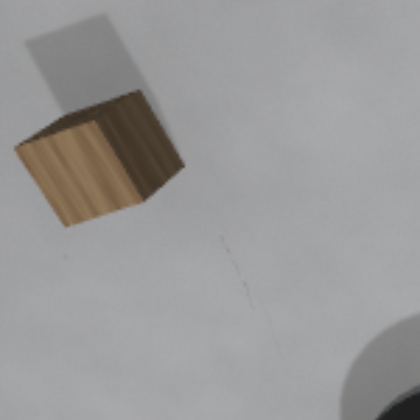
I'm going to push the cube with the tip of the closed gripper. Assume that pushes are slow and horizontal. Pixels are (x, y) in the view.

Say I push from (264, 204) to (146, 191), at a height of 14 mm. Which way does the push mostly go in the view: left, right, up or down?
left

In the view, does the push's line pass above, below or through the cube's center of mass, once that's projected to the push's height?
Below it

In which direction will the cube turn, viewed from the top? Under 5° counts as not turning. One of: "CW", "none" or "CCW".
CW
